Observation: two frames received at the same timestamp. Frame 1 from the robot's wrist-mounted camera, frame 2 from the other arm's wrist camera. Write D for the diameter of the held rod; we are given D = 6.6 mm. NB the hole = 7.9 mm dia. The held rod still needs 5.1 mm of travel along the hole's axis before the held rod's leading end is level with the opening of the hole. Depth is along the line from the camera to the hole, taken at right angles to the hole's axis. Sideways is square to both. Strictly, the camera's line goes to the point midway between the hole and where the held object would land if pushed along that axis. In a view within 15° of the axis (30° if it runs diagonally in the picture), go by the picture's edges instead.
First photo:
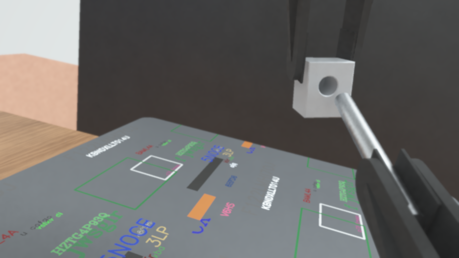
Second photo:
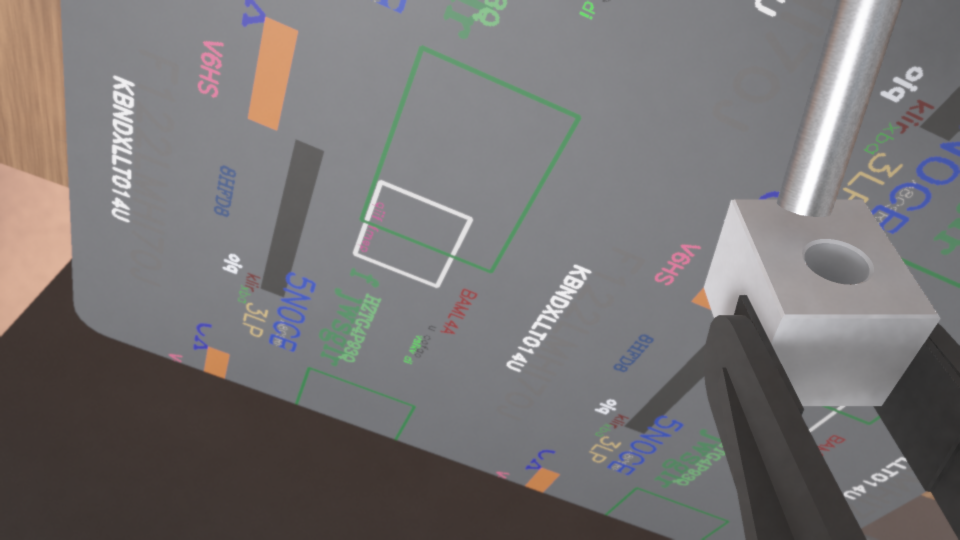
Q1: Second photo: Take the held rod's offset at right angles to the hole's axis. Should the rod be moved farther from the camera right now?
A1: No

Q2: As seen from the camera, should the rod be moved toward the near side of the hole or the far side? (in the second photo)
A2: near

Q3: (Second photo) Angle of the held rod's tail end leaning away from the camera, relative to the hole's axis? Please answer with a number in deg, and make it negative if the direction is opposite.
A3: +18

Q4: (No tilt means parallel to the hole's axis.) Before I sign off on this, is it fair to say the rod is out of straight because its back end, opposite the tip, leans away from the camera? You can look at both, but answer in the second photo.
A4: Yes
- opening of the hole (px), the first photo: (328, 86)
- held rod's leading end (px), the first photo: (342, 100)
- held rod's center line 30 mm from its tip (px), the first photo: (368, 147)
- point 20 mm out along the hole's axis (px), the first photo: (350, 96)
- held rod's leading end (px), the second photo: (803, 207)
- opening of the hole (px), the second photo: (837, 261)
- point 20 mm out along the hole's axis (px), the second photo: (903, 125)
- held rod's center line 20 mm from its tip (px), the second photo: (854, 46)
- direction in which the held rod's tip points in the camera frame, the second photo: [-0.09, 0.90, 0.43]
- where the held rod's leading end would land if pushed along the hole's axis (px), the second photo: (791, 237)
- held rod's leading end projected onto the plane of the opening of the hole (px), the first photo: (337, 97)
